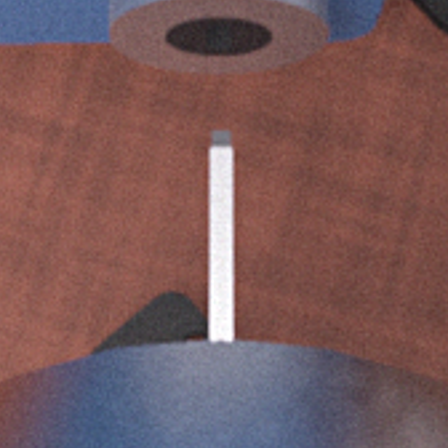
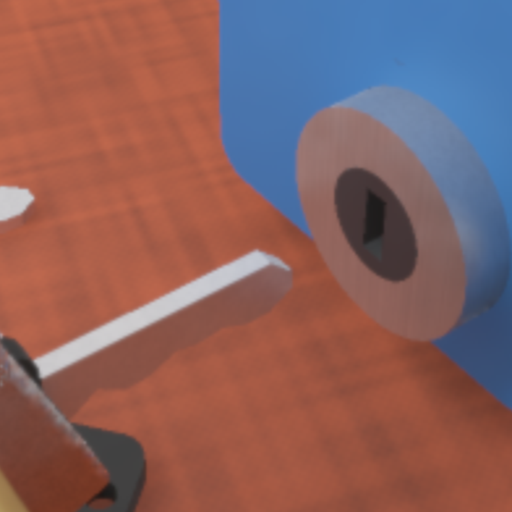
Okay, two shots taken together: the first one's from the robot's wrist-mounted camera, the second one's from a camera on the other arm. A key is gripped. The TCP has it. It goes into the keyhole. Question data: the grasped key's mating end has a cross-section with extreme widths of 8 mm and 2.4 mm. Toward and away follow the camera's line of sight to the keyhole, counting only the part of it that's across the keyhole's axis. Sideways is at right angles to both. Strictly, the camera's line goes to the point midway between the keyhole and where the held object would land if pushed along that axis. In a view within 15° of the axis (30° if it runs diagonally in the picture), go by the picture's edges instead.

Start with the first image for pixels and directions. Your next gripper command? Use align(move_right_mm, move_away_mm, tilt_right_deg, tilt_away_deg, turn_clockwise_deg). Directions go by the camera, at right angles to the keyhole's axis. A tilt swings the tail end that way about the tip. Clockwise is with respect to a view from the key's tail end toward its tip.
align(-0.3, 0.0, 0, 0, 0)
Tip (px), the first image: (221,134)
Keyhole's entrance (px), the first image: (218,37)
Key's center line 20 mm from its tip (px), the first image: (221,295)
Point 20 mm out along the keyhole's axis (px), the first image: (219,188)
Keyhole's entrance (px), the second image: (374,224)
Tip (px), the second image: (285,272)
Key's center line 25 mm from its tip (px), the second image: (87,373)
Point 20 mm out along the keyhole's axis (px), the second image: (232,298)
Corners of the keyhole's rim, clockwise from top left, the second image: (367,187), (386,202), (381,260), (363,245)
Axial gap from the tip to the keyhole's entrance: 13.0 mm
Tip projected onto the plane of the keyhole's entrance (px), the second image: (376,226)
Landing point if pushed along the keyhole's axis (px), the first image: (220,37)
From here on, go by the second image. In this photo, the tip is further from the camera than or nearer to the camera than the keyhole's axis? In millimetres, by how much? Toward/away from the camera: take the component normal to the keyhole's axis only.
Nearer, 0.2 mm
